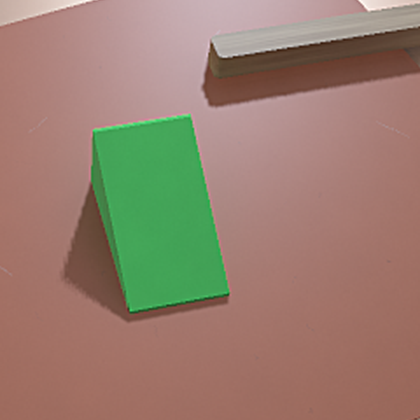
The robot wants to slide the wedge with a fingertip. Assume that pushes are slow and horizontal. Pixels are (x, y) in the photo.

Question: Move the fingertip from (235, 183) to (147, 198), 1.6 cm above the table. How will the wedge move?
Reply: It slides along with almost no turn.
